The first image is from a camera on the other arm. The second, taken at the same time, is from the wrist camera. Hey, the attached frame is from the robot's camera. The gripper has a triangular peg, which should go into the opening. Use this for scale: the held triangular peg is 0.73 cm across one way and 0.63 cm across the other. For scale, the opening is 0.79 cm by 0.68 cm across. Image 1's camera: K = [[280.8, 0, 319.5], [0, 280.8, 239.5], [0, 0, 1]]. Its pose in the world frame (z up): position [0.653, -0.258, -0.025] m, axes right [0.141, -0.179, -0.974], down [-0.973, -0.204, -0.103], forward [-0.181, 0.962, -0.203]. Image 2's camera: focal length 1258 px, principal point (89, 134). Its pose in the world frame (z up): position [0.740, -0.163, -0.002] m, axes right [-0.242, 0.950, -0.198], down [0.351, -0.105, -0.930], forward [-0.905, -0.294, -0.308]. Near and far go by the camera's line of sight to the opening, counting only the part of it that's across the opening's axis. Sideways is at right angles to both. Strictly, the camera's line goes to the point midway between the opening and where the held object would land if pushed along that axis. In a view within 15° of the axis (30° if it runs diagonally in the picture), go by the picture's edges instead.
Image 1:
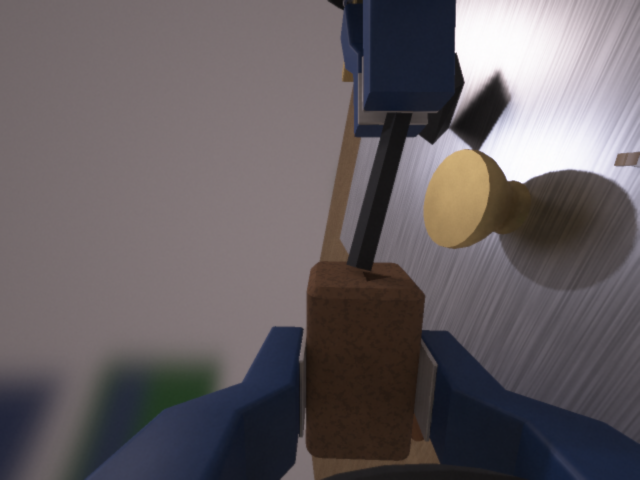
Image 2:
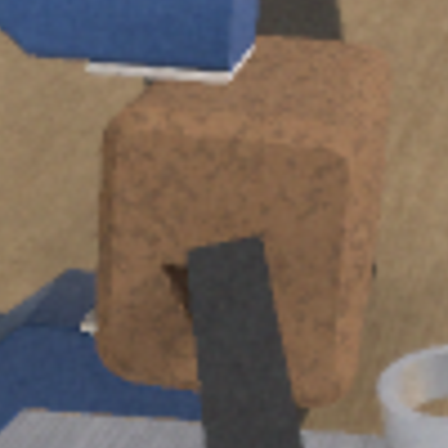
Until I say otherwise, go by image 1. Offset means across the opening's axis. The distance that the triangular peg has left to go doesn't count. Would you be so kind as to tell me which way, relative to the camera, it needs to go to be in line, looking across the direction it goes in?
Toward the camera
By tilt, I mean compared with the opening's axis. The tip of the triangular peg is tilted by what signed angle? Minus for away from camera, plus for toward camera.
+17°
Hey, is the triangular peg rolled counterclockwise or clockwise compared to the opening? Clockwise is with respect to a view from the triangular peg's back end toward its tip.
Counterclockwise
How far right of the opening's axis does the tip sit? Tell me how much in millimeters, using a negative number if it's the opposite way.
-4
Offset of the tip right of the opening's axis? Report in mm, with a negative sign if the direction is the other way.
-4
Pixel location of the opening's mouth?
(373, 276)
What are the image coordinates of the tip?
(357, 267)
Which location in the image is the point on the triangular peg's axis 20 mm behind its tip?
(375, 198)
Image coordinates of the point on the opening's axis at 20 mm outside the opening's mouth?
(378, 200)
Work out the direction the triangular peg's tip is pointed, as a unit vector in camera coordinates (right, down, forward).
[-0.26, 0.96, -0.05]
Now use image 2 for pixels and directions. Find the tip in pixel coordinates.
(227, 259)
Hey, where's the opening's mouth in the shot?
(199, 291)
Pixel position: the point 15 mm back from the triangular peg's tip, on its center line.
(242, 359)
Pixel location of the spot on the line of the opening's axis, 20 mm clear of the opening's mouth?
(154, 376)
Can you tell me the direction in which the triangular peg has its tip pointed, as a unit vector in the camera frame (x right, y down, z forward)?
[0.01, -0.47, 0.88]
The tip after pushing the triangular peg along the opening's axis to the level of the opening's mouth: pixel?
(229, 255)
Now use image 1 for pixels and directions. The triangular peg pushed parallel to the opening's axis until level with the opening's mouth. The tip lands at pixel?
(357, 272)
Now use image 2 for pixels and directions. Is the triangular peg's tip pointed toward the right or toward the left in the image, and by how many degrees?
Toward the left, 19°
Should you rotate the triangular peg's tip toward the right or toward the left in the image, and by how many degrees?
Toward the right, 19°
